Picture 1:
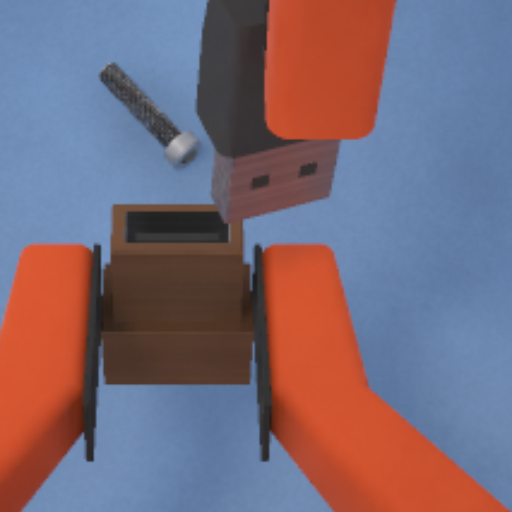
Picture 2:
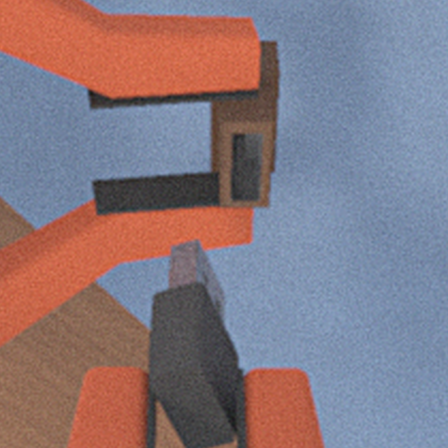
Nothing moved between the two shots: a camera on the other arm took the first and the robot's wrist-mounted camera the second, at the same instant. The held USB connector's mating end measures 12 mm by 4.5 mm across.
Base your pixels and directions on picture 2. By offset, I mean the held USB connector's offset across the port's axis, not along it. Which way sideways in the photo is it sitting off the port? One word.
left
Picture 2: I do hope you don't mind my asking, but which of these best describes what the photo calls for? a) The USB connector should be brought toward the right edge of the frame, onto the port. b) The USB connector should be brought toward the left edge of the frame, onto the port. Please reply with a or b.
a
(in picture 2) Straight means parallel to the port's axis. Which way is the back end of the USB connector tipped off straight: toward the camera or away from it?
The back end is tipped away from the camera.
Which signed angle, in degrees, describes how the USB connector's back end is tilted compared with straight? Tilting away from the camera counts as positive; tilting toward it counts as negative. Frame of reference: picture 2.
+3°
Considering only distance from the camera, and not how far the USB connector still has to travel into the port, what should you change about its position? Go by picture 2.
Move it closer to the camera
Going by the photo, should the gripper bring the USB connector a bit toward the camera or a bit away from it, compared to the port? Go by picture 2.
A bit toward the camera, 9 mm.
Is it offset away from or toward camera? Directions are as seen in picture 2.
Away
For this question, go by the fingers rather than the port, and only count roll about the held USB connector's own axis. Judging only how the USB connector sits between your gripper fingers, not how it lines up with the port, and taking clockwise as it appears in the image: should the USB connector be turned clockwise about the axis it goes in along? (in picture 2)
Yes
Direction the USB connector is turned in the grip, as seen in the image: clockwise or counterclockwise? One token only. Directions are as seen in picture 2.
counterclockwise
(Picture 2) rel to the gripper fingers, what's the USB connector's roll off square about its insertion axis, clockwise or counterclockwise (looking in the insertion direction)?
counterclockwise
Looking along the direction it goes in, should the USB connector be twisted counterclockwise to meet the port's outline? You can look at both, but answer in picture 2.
No.
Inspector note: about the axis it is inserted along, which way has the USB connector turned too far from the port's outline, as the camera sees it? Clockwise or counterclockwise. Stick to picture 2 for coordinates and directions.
counterclockwise
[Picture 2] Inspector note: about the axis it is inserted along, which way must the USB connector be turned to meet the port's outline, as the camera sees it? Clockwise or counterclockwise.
clockwise
